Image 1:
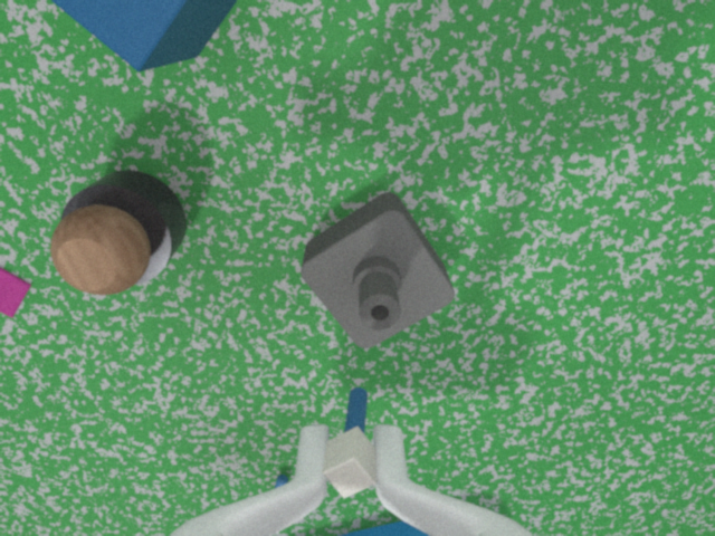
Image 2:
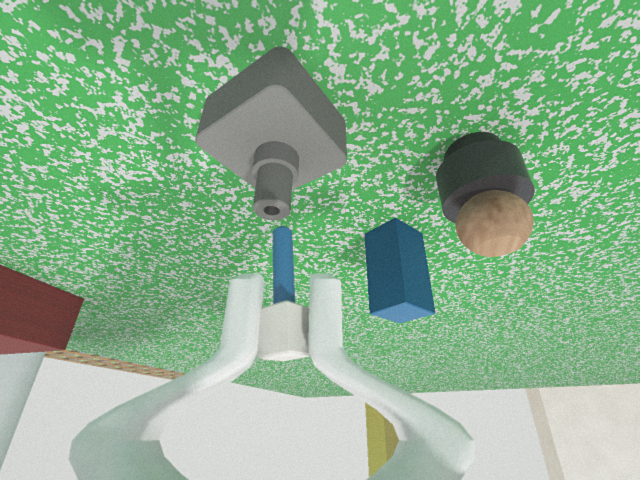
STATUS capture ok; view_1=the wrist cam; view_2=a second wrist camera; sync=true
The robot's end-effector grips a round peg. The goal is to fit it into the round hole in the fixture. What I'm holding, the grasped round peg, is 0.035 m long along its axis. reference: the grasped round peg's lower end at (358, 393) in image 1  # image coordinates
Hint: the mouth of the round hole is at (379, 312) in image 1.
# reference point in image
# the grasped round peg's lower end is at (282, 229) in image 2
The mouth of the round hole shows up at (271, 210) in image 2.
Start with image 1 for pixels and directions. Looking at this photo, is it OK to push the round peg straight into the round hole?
No. Swing the round peg's back end 5° right and 4° away from the camera, pivoting on its tip. Shift the round peg 7.9 mm right and 16.7 mm toward the camera. Then guide it straight in.
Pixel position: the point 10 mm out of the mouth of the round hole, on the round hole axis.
(381, 329)
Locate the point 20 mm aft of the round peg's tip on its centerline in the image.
(353, 438)
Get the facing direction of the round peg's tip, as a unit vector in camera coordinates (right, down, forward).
[0.08, -0.38, 0.92]
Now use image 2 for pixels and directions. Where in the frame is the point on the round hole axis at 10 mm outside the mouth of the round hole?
(269, 235)
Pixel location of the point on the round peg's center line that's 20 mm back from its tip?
(284, 297)
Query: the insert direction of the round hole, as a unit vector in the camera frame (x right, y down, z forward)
[0.00, -0.87, 0.50]
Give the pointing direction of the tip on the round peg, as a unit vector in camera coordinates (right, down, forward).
[-0.08, -0.89, 0.44]
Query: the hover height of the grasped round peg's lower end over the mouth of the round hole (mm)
18.4
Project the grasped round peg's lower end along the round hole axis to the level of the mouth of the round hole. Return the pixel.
(286, 178)
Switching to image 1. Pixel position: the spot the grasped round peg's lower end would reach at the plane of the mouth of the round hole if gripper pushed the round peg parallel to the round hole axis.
(358, 357)
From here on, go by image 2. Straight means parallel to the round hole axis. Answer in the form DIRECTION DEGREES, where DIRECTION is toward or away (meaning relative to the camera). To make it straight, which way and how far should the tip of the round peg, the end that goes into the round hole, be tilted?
away 3
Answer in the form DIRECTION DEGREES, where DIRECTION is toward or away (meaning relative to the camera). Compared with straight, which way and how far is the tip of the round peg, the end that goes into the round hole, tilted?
toward 3
